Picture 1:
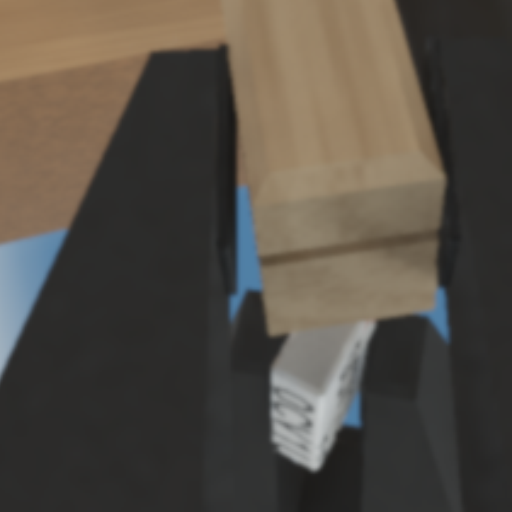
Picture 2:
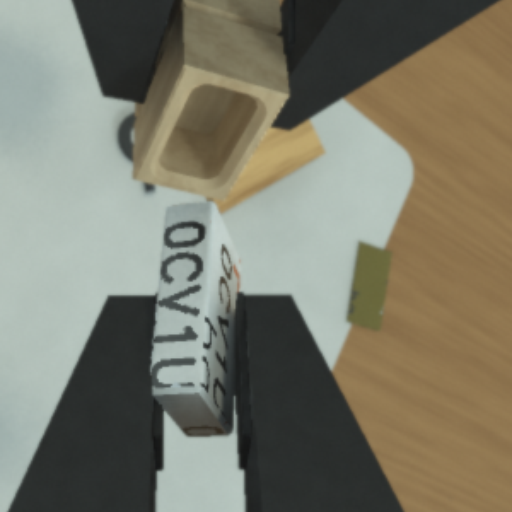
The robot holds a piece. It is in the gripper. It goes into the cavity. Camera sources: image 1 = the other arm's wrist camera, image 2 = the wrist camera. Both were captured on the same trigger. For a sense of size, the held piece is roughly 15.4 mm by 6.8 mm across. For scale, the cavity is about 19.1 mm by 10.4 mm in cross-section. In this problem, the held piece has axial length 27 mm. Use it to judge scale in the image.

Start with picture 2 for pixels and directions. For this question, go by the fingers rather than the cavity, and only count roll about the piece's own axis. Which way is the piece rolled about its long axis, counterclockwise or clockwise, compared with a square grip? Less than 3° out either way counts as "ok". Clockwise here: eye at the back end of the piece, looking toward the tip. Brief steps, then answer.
Across its tip, its midline runs from (185, 235) to (224, 231)
Square in the fingers, that would run from (184, 232) to (225, 234)
So it's rolled about 17° counterclockwise
So: counterclockwise
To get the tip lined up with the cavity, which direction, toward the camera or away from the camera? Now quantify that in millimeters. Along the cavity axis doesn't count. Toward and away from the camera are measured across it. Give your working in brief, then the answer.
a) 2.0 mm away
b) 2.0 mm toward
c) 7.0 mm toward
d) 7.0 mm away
Picture 2: tip at (205, 233), cavity at (206, 141)
Picture 1: tip at (327, 326), cavity at (331, 219)
Let g be the gap along the axis, d the offset away from picture 2's camera, and s the offset to the right in picture 2
s ≈ -0.5 mm
In picture 2 it looks 12.4 mm out along the axis: 0.72 g + 0.7 d = 12.4
In picture 1 it looks 12.2 mm out along the axis: 0.56 g - 0.8 d + 0.21 s = 12.2
Solving: g = 19.1 mm, d = -2.0 mm
So: a
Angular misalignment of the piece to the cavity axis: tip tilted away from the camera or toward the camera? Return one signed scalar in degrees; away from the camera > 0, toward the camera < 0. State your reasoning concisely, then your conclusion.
If it were straight, the piece would be seen about 52° from end-on
It's seen about 56° from end-on
Its back end leans 56 - 52 = 4° away from the camera, so its tip points toward the camera
So: -4
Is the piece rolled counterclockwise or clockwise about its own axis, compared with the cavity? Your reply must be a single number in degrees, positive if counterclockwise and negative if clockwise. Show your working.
Across its tip, its midline runs from (185, 235) to (224, 231)
Matched to the cavity, that would run from (186, 228) to (223, 238)
So it's rolled about 36° counterclockwise
So: 36
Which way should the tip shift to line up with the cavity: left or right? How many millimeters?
0.5 mm right
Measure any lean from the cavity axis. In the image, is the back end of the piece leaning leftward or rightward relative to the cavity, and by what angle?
Leftward, 4°
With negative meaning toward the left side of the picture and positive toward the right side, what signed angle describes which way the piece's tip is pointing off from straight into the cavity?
+4°
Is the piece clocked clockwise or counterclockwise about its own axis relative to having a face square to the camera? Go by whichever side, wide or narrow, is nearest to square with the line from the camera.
counterclockwise
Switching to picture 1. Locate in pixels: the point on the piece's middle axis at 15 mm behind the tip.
(323, 376)
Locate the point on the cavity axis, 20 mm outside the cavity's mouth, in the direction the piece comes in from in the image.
(335, 315)
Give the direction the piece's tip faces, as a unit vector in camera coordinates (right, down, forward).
[0.02, -0.60, -0.80]
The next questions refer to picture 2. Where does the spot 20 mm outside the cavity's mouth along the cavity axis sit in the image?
(209, 246)
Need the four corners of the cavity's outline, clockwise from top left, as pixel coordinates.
(196, 87), (263, 105), (215, 188), (154, 173)
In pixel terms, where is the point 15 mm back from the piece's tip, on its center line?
(198, 329)
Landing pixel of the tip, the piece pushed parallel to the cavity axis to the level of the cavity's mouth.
(202, 132)
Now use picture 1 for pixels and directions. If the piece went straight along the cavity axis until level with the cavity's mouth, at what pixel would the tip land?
(321, 234)
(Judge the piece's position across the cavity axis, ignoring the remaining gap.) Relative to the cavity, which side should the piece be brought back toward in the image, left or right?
Right
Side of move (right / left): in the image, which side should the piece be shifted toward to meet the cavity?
Right
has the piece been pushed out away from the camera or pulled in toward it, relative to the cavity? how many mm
pulled in toward the camera, 1.8 mm
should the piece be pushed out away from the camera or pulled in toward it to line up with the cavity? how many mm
pushed out away from the camera, 1.8 mm
